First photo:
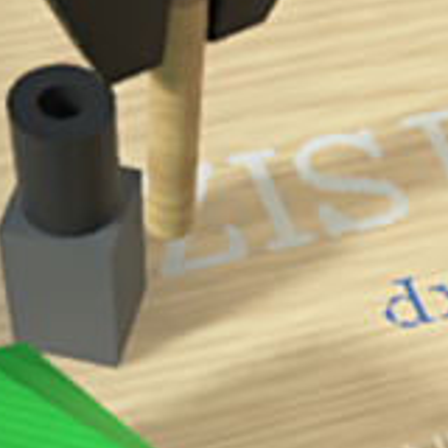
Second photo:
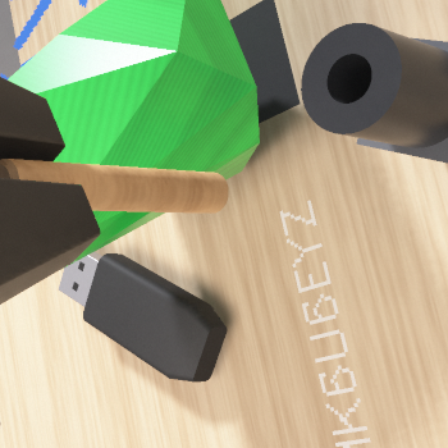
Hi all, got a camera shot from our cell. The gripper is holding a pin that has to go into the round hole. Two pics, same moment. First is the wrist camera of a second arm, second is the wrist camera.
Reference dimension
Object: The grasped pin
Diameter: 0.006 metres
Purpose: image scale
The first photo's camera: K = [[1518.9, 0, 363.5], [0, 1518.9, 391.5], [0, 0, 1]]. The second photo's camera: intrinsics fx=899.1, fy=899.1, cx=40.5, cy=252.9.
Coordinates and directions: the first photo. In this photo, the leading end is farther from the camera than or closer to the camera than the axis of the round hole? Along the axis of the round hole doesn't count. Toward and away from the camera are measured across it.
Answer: closer
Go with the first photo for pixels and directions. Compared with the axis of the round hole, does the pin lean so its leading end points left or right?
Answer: left
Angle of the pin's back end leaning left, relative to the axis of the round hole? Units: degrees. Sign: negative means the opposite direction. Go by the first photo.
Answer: -2
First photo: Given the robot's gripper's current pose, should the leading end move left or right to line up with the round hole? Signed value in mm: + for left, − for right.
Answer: +12.8
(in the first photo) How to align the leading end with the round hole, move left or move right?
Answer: left
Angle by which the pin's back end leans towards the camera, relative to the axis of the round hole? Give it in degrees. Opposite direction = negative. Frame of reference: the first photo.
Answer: +1
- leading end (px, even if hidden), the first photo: [170, 225]
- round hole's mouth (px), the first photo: [61, 102]
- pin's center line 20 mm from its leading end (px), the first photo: [174, 114]
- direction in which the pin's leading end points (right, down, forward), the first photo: [-0.13, 0.54, 0.83]
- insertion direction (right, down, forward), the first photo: [-0.10, 0.56, 0.82]
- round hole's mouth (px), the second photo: [349, 78]
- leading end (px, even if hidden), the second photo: [215, 193]
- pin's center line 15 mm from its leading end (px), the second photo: [144, 189]
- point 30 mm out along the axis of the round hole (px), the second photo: [199, 38]
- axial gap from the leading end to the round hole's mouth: 0.2 mm
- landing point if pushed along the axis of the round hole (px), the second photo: [216, 193]
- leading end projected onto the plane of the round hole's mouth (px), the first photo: [170, 226]
